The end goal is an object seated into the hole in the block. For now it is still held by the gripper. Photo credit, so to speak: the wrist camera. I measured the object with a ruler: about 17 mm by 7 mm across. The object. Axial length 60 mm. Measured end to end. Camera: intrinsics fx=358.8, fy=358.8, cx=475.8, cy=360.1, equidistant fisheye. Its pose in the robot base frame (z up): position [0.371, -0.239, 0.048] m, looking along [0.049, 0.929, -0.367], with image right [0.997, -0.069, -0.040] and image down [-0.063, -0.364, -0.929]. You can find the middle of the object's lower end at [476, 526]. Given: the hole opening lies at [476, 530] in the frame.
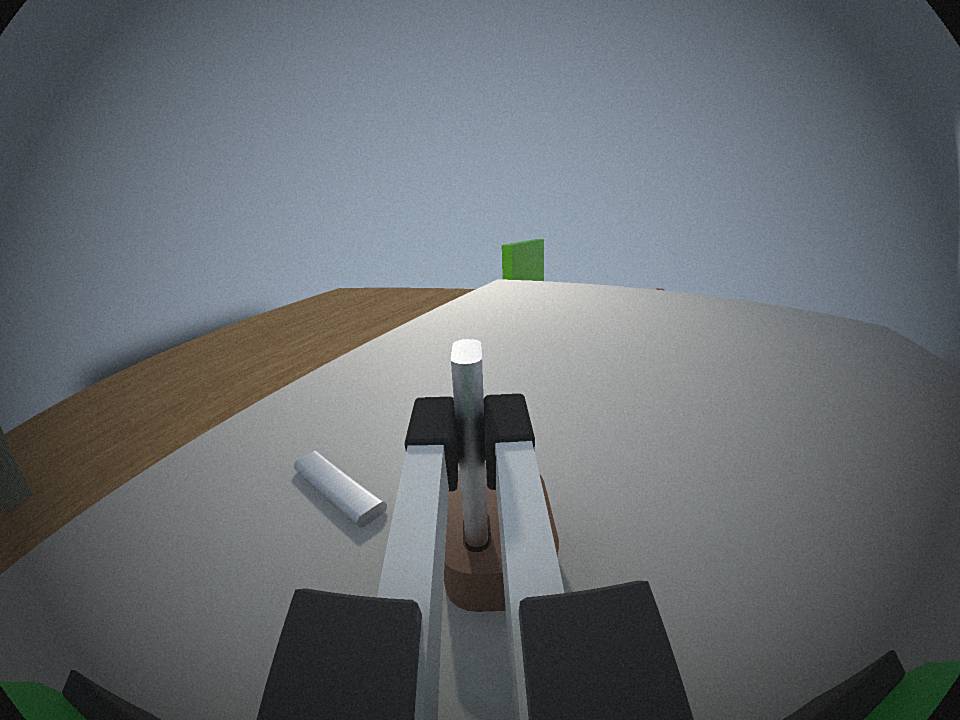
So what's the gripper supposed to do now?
It's lined up and straight, so guide it straight in.

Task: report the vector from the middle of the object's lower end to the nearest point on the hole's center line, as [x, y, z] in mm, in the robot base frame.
[0.0, 0.0, 0.0]

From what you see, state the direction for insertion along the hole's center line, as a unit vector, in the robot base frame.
[0.00, 0.00, -1.00]

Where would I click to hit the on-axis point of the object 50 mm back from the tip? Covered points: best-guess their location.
[468, 387]

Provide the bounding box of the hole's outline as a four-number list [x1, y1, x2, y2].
[465, 511, 488, 550]

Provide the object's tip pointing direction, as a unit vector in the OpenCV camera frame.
[0.04, 0.93, 0.36]

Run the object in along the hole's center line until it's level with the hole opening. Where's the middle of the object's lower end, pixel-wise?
[476, 530]

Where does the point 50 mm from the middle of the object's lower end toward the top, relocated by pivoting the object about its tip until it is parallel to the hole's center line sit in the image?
[468, 387]
